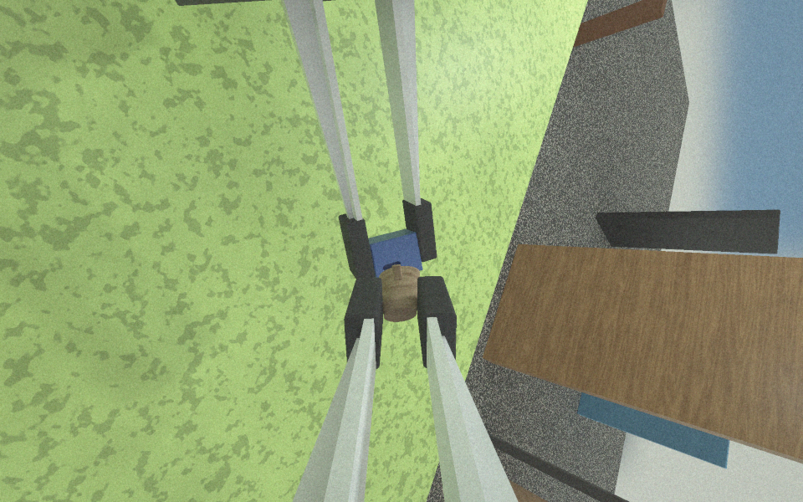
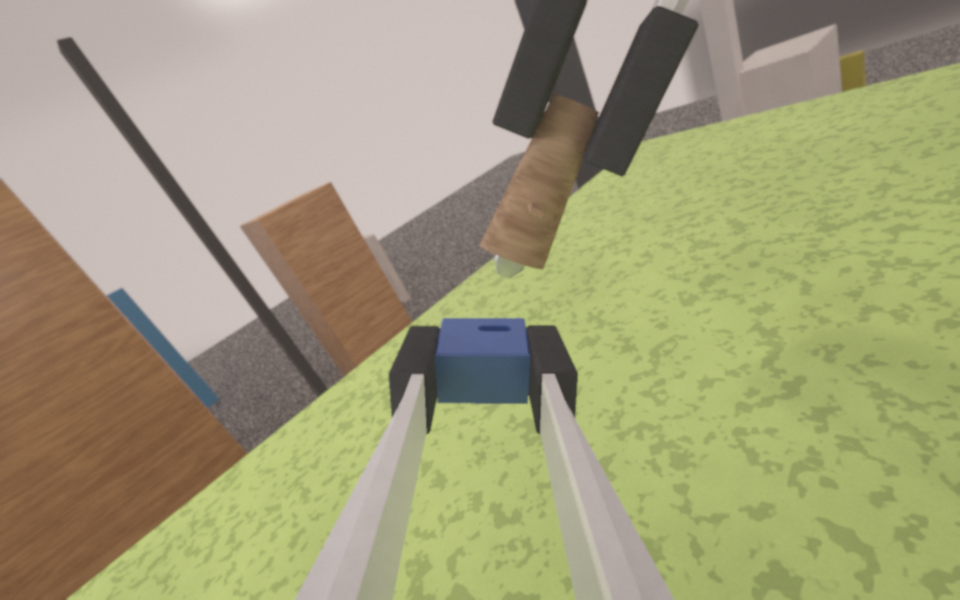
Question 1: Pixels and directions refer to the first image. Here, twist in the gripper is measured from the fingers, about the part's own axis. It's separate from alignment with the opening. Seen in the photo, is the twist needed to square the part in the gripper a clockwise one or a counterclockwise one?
It's a clockwise twist.

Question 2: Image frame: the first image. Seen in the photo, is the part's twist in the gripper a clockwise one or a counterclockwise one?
It's a counterclockwise twist.

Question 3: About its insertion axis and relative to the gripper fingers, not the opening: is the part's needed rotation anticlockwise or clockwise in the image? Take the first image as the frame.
clockwise

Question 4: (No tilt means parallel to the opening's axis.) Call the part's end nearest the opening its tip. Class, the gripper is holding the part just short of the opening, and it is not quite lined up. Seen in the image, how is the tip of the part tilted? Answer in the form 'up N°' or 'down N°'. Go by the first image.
up 6°

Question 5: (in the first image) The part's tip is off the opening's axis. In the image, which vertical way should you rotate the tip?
Down

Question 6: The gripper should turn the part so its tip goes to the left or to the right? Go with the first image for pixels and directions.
So the tip goes to the left.

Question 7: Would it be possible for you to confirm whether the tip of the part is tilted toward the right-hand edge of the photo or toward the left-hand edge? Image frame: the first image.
It is tilted toward the right-hand edge.

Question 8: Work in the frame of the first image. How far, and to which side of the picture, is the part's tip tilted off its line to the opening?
20° to the right

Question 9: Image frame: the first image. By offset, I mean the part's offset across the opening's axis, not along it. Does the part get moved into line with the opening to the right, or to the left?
right

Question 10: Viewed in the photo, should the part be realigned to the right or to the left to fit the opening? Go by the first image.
Right

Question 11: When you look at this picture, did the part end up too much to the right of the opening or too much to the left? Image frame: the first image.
left

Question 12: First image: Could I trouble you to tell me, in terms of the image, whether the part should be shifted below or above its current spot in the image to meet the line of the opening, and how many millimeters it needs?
Below, 1.9 mm
